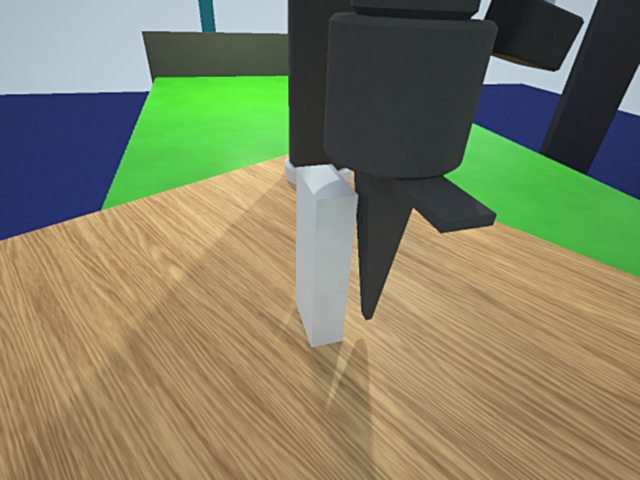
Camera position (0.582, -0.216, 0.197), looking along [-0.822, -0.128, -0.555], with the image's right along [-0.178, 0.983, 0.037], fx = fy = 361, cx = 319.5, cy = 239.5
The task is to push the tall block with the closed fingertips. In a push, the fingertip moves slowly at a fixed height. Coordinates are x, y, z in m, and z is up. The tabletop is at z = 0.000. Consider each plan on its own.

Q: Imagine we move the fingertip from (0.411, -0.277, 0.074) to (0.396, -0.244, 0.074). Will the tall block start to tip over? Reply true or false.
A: true

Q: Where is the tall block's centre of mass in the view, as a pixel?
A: (321, 260)

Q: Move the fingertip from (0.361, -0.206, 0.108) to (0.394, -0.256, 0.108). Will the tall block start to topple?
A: Yes.
